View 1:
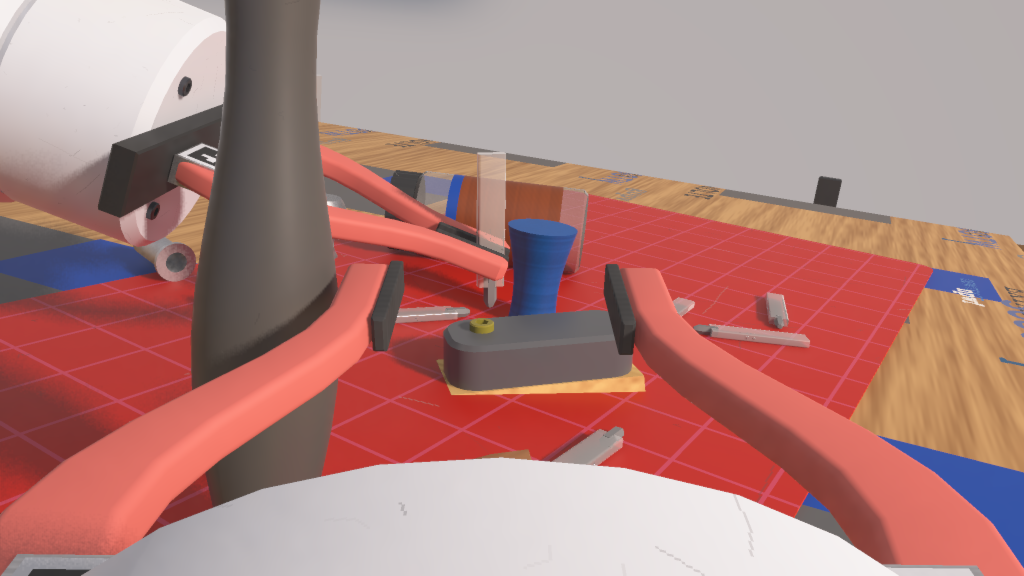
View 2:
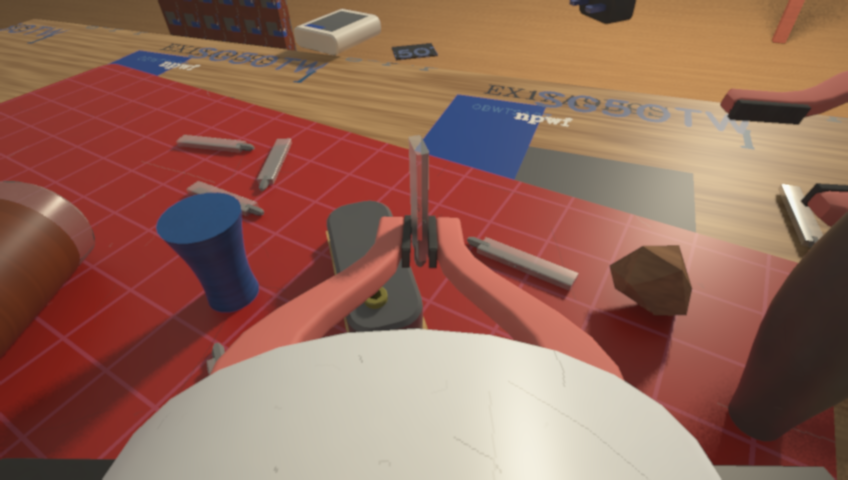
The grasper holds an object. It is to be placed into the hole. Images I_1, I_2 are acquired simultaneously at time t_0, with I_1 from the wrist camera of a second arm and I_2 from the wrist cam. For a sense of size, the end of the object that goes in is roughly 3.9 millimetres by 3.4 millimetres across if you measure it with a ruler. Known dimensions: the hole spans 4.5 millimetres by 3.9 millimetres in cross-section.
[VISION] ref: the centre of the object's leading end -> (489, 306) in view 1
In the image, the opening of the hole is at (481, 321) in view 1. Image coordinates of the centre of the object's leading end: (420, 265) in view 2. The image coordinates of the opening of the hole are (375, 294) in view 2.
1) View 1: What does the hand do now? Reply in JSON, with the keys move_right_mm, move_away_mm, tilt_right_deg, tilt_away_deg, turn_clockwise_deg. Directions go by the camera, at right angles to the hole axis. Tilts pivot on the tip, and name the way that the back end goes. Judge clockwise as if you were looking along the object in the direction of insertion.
{"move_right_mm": -2.4, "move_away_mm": 15.0, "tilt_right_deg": 0, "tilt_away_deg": 0, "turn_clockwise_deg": 0}
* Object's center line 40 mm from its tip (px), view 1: (491, 172)
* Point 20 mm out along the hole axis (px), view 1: (482, 261)
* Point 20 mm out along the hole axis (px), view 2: (369, 253)
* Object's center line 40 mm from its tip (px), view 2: (418, 162)
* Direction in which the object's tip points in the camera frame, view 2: [0.00, 0.70, 0.72]
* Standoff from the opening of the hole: 11 mm
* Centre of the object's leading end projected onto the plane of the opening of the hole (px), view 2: (420, 286)
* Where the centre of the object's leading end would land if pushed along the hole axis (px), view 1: (489, 339)
